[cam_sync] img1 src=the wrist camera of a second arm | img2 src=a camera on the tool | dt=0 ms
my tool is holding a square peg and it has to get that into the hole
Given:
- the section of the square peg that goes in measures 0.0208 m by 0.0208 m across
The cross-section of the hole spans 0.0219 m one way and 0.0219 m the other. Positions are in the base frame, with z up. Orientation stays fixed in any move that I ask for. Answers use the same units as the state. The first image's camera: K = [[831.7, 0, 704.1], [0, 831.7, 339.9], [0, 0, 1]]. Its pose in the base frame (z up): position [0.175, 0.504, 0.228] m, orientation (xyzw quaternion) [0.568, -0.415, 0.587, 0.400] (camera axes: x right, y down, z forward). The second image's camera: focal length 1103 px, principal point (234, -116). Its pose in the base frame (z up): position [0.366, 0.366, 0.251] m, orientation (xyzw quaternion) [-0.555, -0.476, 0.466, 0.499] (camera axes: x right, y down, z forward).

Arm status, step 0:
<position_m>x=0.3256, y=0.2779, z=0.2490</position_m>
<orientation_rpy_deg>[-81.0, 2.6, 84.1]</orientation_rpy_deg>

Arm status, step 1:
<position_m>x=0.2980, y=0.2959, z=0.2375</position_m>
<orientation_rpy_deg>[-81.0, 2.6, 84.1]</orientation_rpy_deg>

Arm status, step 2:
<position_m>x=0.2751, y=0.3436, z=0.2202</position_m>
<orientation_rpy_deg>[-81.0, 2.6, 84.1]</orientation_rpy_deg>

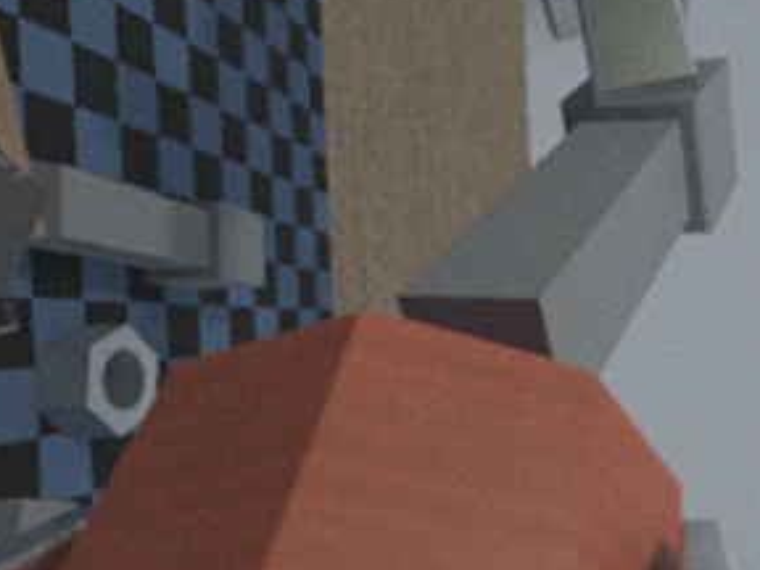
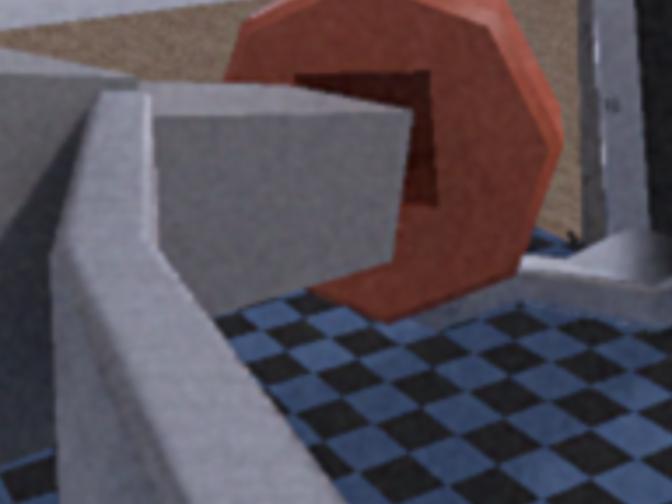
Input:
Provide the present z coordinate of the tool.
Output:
0.2202

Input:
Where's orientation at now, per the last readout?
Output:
[-81.0, 2.6, 84.1]

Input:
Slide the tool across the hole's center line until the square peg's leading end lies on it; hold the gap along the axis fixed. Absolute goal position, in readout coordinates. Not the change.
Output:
x=0.2757, y=0.3452, z=0.2198
